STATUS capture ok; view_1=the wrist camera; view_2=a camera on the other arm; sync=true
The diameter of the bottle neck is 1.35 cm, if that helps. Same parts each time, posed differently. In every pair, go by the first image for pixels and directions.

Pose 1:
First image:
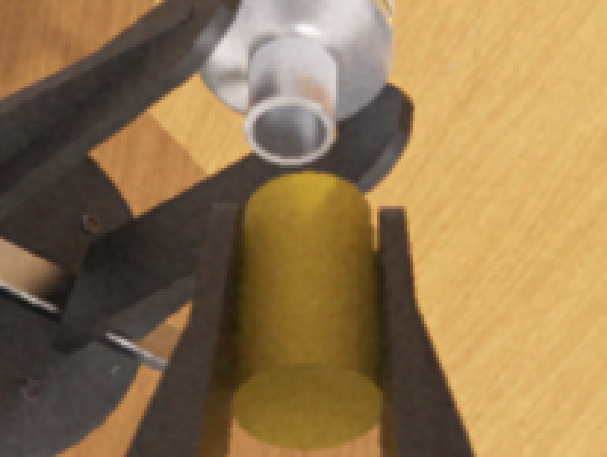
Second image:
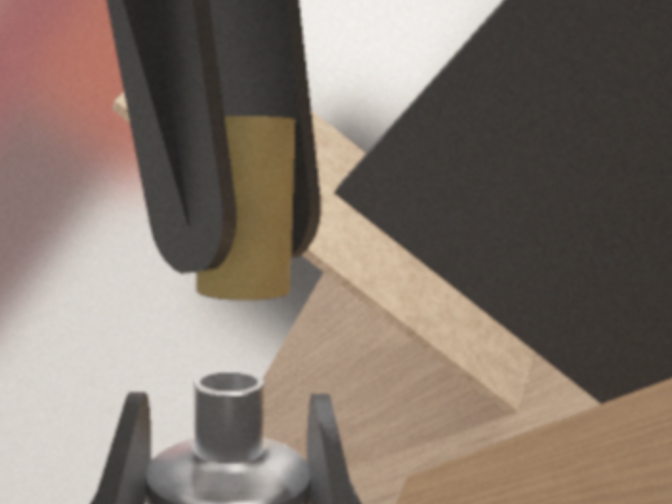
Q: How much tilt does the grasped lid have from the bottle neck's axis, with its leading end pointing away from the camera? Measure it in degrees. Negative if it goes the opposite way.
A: +2
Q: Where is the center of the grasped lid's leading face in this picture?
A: (308, 217)

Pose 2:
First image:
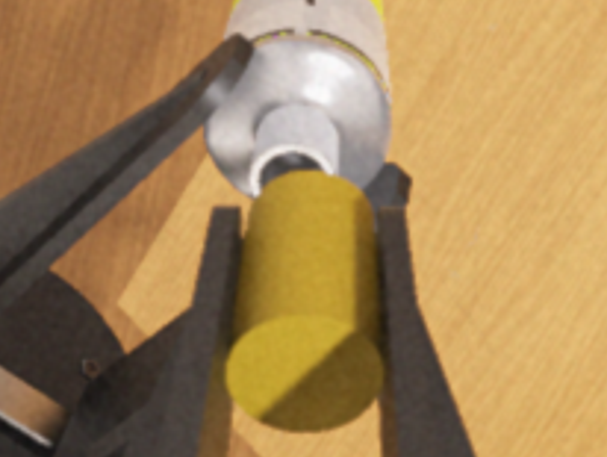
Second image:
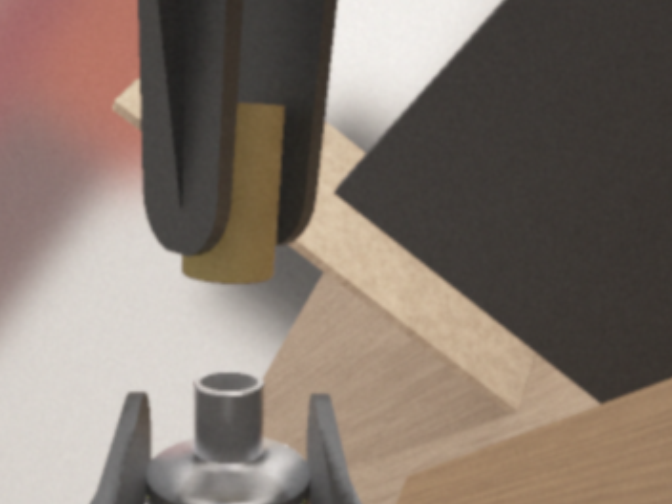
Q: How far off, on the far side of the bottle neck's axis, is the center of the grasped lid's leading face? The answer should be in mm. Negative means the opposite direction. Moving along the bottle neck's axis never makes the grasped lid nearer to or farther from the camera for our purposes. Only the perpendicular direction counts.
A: -4.7
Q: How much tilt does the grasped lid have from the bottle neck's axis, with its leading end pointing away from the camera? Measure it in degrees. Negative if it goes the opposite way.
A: -3
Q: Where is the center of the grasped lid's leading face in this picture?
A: (310, 223)

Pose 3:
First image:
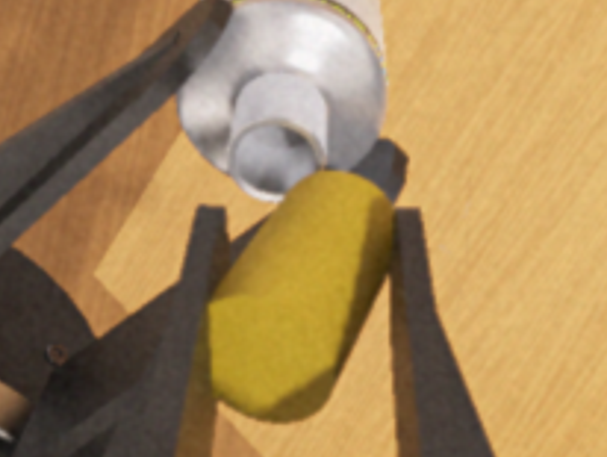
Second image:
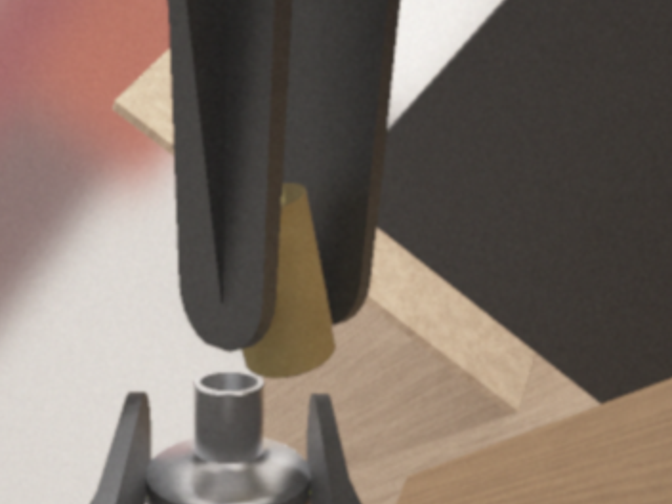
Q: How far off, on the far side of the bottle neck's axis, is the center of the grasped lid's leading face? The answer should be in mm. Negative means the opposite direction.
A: +6.8
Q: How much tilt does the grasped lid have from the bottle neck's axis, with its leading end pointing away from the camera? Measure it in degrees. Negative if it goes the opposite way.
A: +1
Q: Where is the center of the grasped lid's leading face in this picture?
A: (340, 226)
